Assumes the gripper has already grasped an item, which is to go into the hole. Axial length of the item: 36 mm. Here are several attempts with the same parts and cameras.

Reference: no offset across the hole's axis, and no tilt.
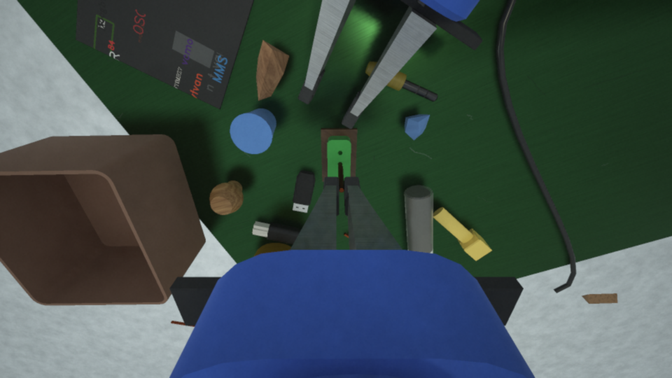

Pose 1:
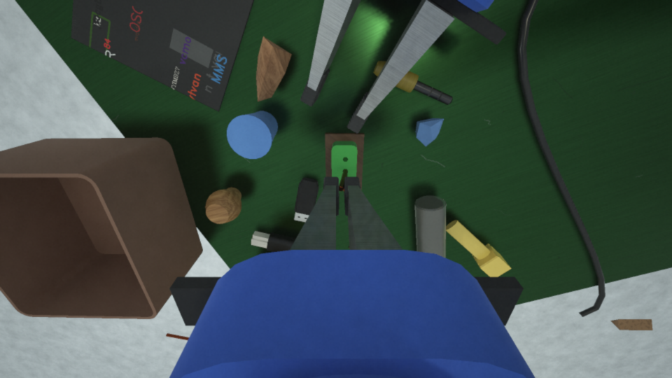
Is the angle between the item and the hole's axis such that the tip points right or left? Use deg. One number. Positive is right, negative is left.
+5

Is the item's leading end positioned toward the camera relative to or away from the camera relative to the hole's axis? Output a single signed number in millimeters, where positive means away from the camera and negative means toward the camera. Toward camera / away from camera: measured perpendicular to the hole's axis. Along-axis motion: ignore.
+5.2
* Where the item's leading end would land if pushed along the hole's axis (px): (345, 165)
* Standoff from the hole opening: 10.3 mm

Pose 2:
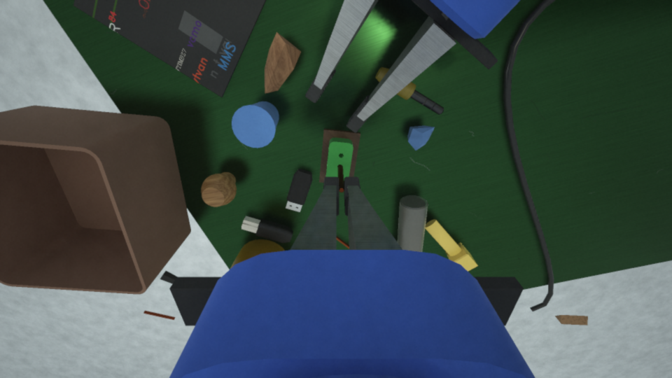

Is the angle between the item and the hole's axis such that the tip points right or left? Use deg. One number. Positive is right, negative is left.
0

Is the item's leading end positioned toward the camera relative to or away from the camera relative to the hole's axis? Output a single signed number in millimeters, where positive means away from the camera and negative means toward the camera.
-0.9
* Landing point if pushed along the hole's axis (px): (340, 154)
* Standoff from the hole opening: 23.9 mm
